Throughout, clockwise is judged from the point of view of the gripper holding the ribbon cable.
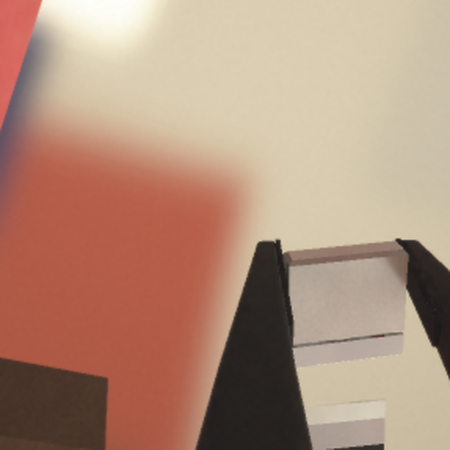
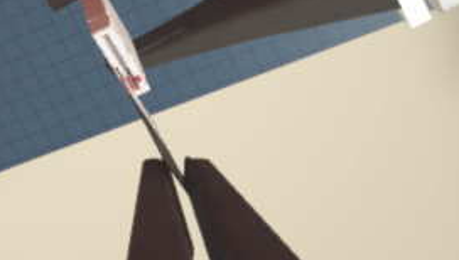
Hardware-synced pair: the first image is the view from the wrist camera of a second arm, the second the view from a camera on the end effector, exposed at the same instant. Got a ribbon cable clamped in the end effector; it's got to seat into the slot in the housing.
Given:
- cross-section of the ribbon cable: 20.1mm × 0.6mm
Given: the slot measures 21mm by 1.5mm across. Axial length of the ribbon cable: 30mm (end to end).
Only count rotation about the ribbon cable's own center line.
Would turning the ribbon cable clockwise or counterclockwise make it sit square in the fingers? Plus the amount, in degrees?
Clockwise, 30°

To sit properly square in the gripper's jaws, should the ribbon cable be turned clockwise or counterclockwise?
Clockwise
